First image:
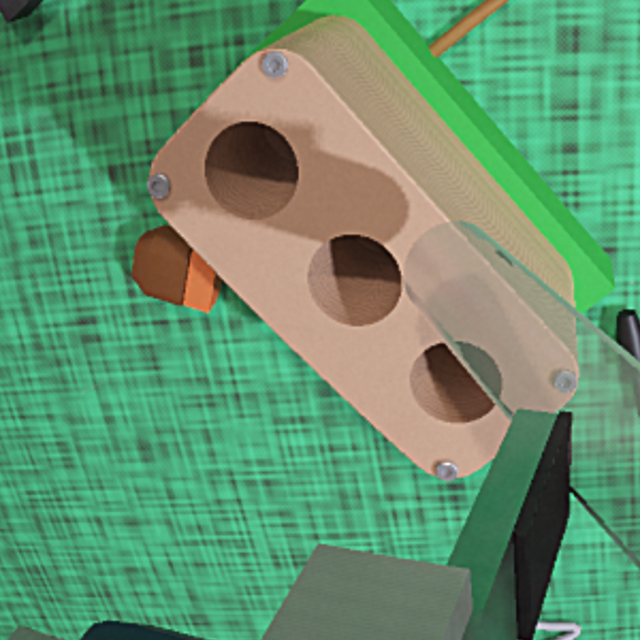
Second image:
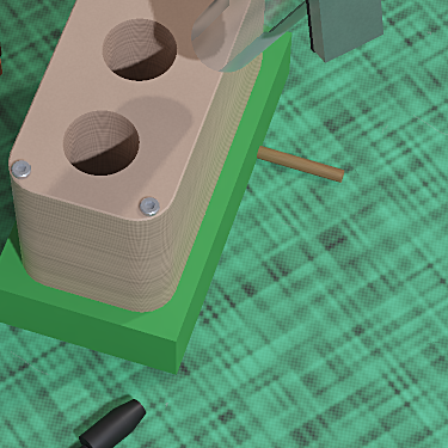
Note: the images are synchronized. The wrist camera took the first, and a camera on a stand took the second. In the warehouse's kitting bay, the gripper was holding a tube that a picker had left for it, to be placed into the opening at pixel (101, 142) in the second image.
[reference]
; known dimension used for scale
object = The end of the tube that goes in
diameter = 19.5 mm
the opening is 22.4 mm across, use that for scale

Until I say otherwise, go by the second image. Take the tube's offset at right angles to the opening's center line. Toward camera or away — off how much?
17.5 mm away from the camera.
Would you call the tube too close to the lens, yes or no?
No
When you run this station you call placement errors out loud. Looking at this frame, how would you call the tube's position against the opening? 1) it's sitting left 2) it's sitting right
2
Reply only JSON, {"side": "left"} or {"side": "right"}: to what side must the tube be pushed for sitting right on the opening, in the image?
{"side": "left"}
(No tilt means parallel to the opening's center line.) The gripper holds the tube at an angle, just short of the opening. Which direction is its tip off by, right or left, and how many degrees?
Left, 12 degrees
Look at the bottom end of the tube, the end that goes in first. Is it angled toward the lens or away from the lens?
away
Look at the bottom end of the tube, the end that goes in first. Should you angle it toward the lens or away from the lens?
toward
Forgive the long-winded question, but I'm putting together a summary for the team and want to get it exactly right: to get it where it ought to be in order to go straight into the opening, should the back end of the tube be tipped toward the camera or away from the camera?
Away
